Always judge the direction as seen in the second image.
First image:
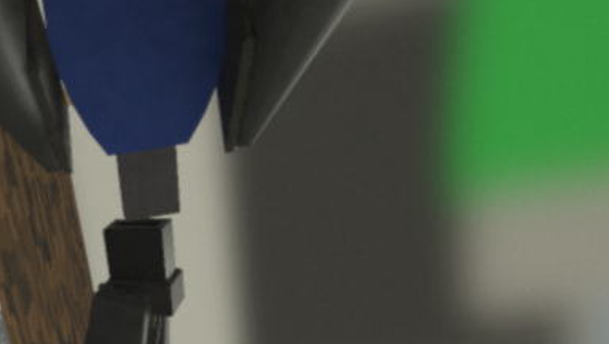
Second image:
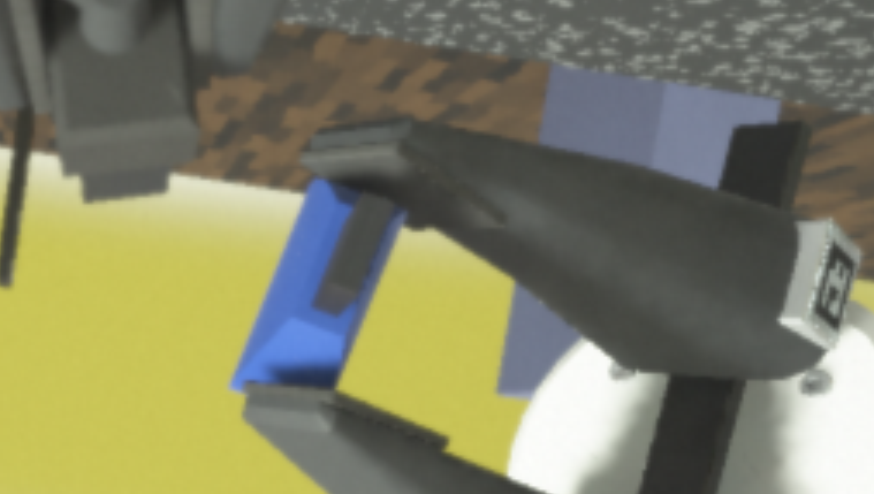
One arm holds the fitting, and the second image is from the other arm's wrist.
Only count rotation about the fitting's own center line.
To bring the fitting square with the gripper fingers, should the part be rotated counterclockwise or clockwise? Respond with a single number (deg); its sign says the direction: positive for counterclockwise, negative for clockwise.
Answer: 7
